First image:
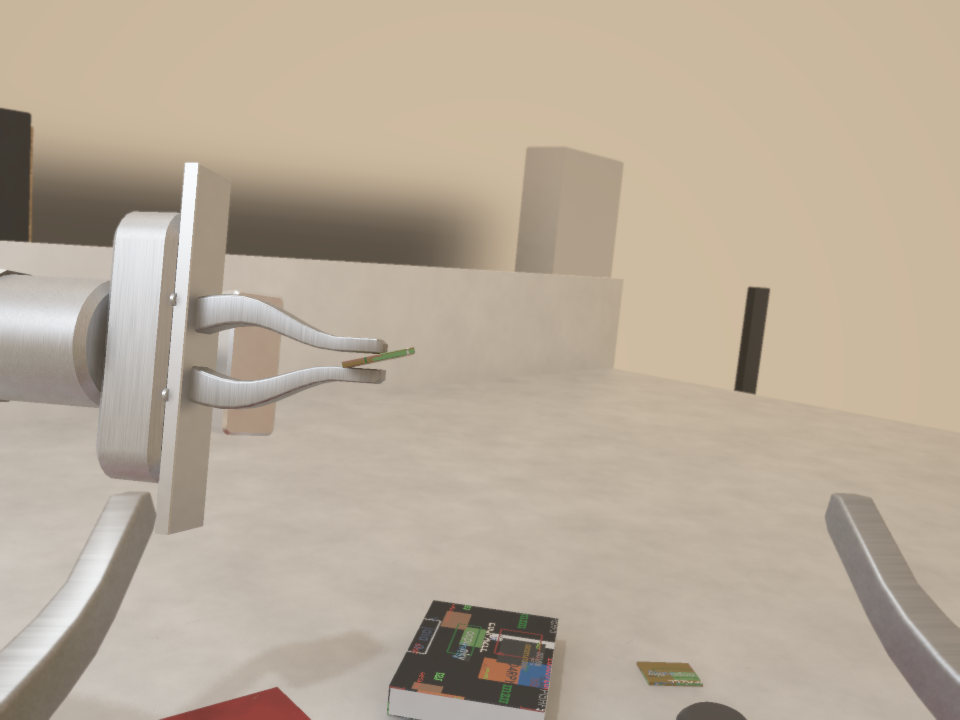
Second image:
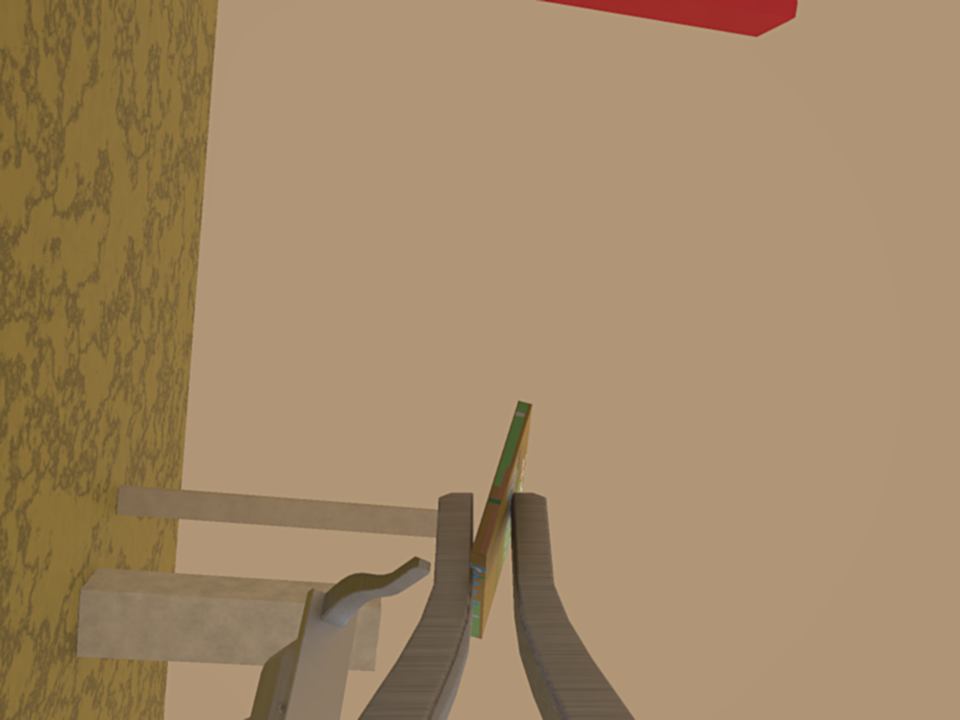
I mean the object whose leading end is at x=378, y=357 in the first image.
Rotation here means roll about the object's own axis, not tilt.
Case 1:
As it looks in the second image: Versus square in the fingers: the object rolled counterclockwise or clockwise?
clockwise
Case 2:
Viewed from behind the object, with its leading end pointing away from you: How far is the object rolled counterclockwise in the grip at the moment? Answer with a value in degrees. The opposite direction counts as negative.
-16
